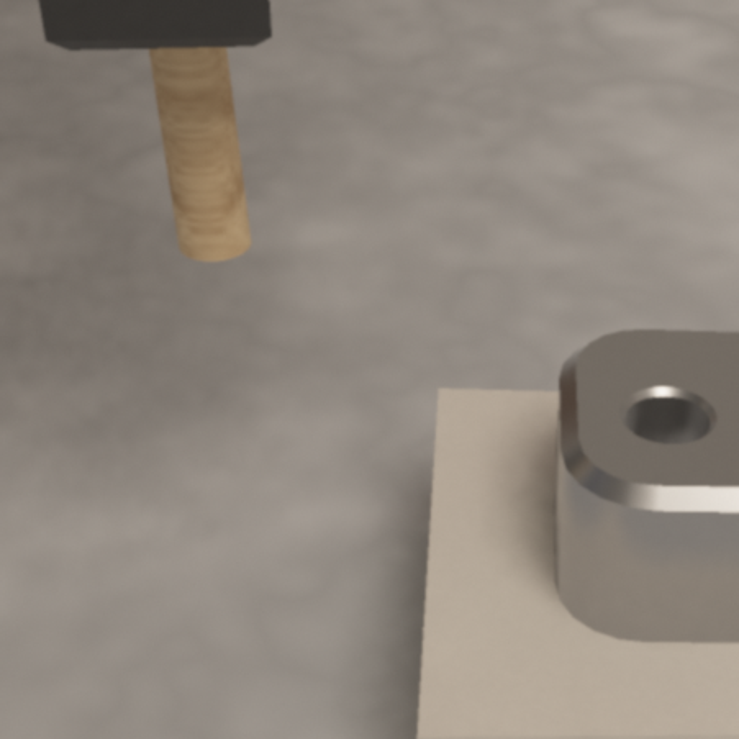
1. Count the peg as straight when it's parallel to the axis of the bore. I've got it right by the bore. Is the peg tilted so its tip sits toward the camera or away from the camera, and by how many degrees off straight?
Tip toward the camera, 1.7°
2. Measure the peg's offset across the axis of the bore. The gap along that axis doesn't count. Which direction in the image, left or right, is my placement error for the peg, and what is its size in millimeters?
Left, 39 mm
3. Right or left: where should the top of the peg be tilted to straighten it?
right
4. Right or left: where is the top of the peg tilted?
left
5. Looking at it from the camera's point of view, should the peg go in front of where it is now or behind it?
front
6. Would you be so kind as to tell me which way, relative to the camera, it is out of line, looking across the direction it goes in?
Away from the camera
